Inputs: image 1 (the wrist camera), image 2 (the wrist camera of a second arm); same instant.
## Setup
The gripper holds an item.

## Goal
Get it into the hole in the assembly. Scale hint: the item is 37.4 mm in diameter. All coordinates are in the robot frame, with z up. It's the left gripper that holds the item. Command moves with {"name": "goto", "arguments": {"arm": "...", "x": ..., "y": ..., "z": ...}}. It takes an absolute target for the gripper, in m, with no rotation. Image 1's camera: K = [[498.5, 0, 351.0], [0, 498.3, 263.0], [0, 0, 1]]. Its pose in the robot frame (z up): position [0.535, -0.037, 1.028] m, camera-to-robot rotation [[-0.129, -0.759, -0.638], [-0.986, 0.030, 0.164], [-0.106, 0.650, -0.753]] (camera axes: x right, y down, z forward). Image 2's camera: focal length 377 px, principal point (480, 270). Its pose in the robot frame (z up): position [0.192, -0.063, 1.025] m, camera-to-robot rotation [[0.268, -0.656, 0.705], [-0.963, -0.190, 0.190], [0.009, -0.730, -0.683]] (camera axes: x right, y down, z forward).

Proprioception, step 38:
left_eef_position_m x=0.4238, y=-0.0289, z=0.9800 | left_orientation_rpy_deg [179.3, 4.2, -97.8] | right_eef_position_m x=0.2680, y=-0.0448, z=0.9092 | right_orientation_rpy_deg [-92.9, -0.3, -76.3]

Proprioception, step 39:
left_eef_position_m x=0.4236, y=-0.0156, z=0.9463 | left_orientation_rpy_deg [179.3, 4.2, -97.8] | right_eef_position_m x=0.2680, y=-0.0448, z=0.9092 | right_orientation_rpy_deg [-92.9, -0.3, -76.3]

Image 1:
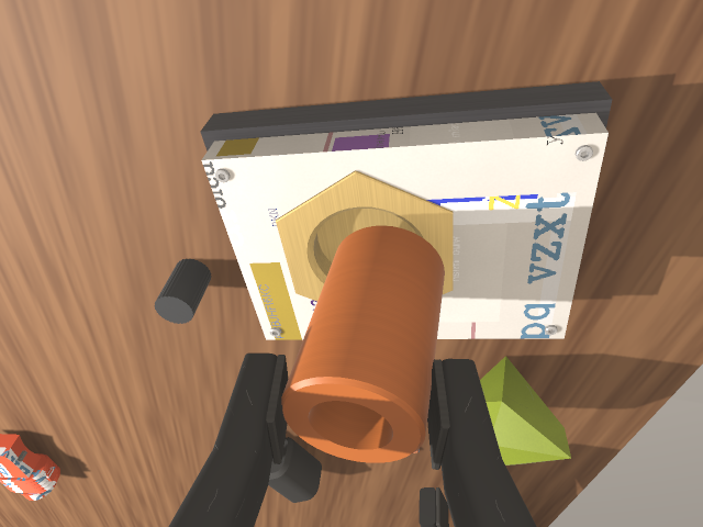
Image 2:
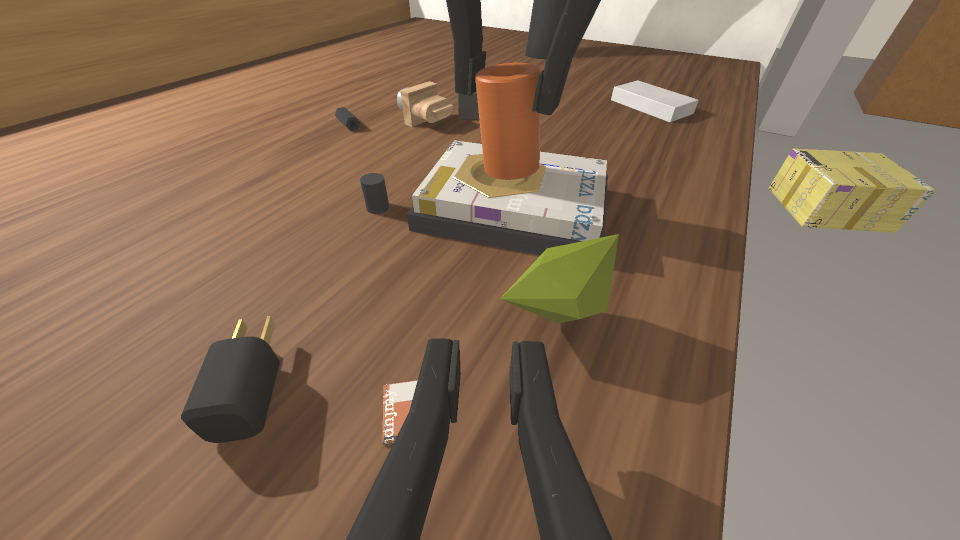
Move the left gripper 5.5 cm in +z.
{"name": "goto", "arguments": {"arm": "left", "x": 0.4236, "y": -0.0156, "z": 1.0013}}
